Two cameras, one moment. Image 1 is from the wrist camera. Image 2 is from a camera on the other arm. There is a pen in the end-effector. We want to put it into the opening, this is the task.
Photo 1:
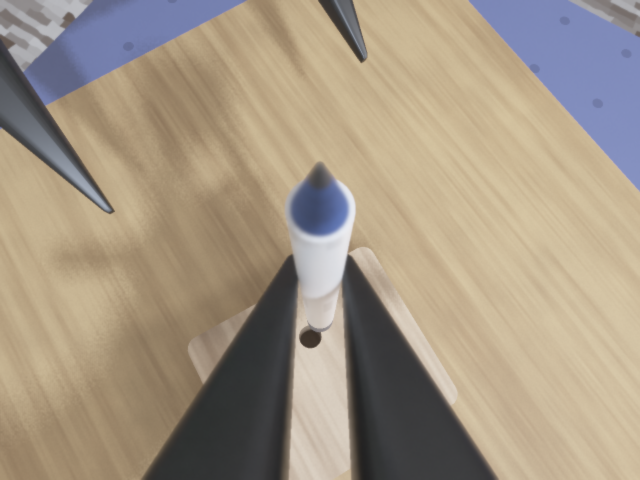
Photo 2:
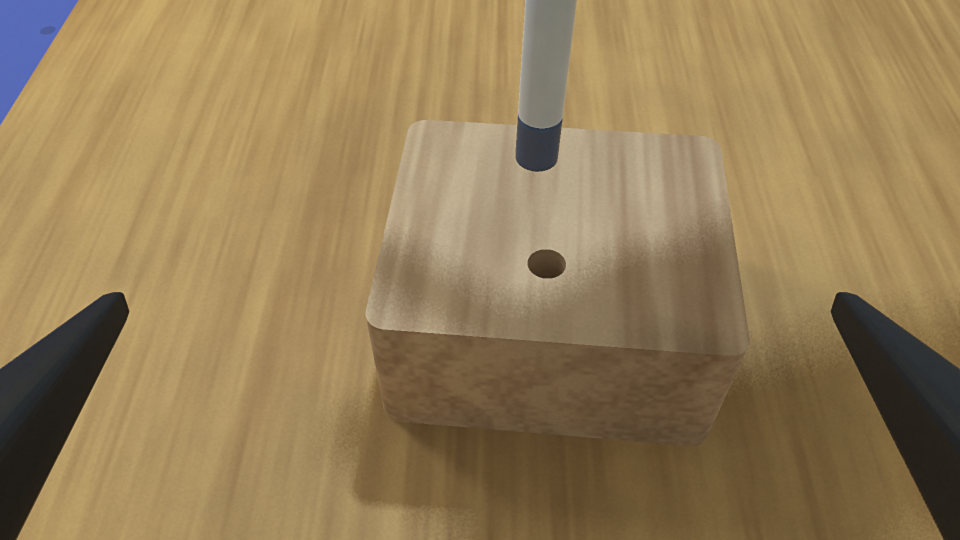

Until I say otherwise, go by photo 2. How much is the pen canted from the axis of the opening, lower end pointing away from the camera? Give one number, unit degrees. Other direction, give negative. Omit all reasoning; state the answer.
1
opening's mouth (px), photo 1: [310, 336]
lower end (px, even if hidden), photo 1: [320, 319]
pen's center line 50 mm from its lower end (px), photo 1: [320, 293]
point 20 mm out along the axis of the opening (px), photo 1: [310, 331]
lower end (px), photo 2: [536, 160]
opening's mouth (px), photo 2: [546, 263]
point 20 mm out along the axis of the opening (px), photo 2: [552, 203]
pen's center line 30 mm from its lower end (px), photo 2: [548, 32]
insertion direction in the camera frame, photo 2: [0.00, 0.64, 0.77]
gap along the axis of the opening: 33.0 mm
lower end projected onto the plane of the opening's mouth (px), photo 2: [529, 265]
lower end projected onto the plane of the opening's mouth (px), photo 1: [318, 329]
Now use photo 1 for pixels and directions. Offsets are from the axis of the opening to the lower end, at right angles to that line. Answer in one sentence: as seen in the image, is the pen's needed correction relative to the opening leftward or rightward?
Its needed correction is leftward.
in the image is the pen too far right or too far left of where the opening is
too far right
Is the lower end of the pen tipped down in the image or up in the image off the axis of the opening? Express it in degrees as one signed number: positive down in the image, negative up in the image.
0
